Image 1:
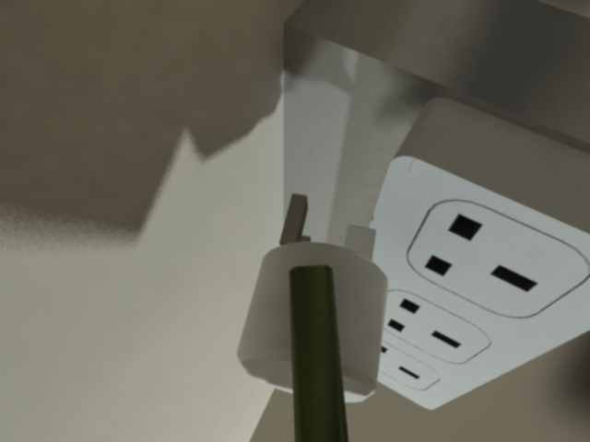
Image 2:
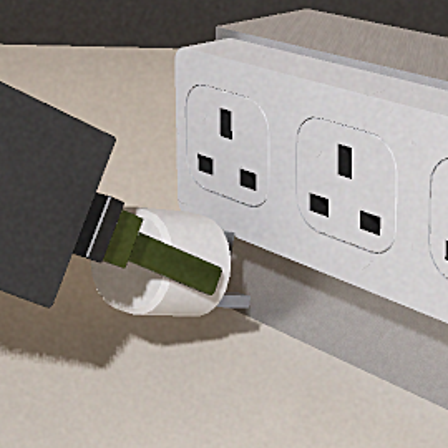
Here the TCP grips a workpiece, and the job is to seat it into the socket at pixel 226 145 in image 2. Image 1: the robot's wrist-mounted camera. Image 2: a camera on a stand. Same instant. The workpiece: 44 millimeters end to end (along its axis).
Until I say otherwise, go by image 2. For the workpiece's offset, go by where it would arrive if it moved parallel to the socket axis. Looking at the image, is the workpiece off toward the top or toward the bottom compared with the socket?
It's off toward the bottom of the image.
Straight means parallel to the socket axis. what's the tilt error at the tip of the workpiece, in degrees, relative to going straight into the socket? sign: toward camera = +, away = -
-8°
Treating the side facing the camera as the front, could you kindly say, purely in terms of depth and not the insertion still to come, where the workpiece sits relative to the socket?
Behind it
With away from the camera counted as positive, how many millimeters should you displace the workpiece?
-11.3 mm
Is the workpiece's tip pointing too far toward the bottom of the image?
Yes
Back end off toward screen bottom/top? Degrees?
Toward screen top, 16°
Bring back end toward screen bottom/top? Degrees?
Toward screen bottom, 16°
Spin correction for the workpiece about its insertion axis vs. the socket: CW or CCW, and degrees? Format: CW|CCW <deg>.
CW 5
